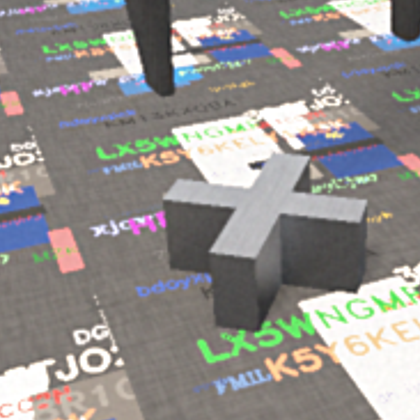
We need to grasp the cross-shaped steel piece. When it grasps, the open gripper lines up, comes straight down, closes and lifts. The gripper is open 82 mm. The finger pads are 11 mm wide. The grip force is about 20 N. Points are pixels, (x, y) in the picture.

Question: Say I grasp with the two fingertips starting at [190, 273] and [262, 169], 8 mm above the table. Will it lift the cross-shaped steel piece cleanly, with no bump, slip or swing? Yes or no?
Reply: Yes
